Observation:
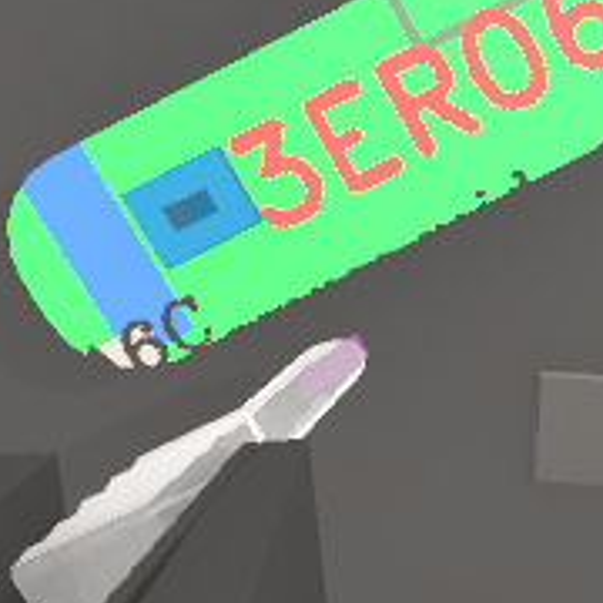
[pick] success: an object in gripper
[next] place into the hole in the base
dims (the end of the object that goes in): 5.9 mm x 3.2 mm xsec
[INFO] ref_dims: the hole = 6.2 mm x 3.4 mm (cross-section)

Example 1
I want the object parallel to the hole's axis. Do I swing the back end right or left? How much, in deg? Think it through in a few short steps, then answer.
Tip at (342, 353)
50 mm back along its center line: (191, 500)
If it were straight, that would be at (208, 506)
The difference has a component of 17.2 px left
At about 11.16 px/mm, that's 17.2 / 11.16 = 1.5 mm
Its back end leans asin(1.5 / 50) = 2° that way, so its tip points right
So: 2° right

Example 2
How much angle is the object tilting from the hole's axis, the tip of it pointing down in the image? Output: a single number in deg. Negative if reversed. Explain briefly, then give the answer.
Tip at (342, 353)
50 mm back along its center line: (191, 500)
If it were straight, that would be at (208, 506)
The difference has a component of 6.2 px up in the image
At about 10.32 px/mm, that's 6.2 / 10.32 = 0.6 mm
Its back end leans asin(0.6 / 50) = 1° that way, so its tip points down in the image
So: +1

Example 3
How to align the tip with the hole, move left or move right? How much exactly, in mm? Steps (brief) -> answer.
Tip at (342, 353), hole at (189, 209)
Gap along the axis ≈ 2.2 mm
Pushed straight in, it lands at (347, 348)
Its miss has a component of 146.1 px right
Scale that way ≈ 7.86 px/mm
Offset = 146.1 / 7.86 = 18.6 mm
So: 18.6 mm left

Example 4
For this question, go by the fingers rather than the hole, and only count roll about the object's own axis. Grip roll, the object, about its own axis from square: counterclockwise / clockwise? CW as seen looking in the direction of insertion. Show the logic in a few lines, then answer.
Across its tip, its midline runs from (336, 343) to (348, 364)
Square in the fingers, that would run from (341, 341) to (344, 365)
So it's rolled about 24° counterclockwise
So: Counterclockwise

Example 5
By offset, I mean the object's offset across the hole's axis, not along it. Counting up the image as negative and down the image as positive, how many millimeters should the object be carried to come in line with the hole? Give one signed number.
-18.6 mm

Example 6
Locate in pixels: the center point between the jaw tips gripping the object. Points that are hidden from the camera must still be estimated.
(163, 539)

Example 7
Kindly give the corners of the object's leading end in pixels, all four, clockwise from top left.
(316, 352), (357, 333), (369, 354), (328, 373)

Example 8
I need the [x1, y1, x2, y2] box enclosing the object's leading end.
[316, 333, 369, 373]

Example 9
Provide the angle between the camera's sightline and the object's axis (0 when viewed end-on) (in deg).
22
